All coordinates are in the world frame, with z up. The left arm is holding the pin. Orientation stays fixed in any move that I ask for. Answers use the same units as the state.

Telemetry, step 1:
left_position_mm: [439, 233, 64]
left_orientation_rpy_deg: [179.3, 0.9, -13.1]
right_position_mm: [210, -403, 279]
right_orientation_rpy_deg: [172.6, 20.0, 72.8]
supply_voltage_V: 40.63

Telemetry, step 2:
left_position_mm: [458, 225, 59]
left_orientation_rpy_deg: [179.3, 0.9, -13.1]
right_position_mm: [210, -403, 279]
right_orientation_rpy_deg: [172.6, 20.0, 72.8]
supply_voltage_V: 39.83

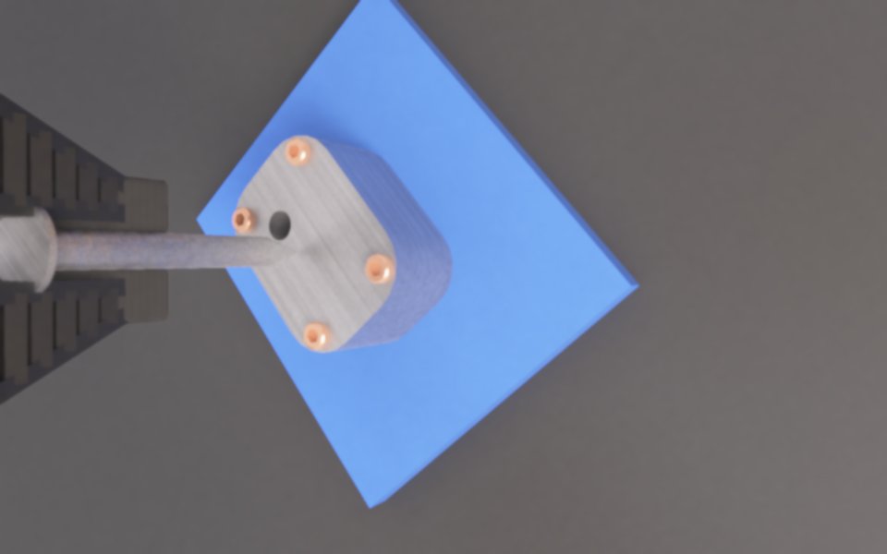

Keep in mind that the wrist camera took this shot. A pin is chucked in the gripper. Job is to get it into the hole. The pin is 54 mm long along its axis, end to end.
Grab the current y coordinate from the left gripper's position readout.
225 mm
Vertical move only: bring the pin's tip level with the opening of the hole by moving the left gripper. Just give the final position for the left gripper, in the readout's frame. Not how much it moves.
[458, 225, 58]
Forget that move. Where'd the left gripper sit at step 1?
[439, 233, 64]
